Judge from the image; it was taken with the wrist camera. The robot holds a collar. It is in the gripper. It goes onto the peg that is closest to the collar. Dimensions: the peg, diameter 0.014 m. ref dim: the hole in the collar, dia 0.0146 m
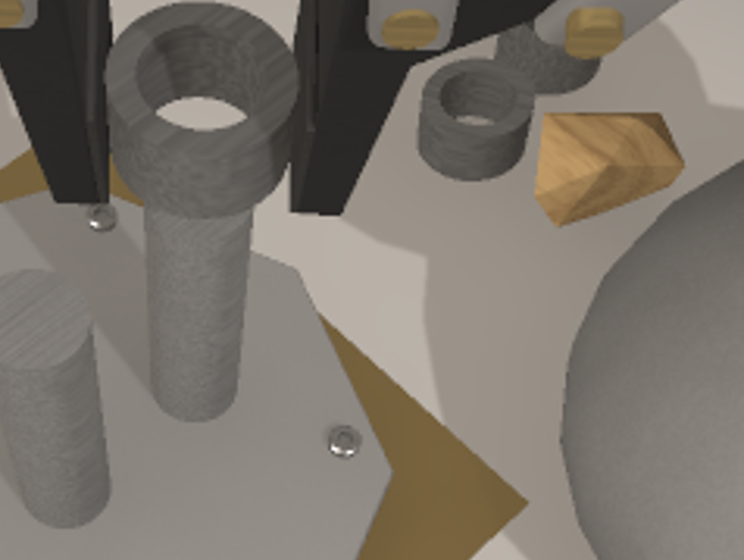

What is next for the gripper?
It's lined up and straight, so push it straight on.
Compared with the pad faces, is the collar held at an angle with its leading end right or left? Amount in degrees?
0°
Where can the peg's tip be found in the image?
(199, 192)
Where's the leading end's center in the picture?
(200, 146)
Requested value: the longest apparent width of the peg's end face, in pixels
112 px
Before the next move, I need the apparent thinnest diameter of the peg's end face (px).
91 px
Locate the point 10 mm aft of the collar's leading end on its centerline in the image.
(202, 76)
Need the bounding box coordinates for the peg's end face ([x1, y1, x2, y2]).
[143, 147, 254, 239]
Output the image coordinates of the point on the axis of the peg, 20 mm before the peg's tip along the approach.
(202, 57)
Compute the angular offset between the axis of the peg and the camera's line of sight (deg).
41°
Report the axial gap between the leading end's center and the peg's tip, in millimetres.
7 mm
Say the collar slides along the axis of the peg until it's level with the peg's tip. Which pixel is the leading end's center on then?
(199, 192)
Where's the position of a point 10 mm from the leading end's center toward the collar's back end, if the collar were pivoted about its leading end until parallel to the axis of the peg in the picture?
(202, 76)
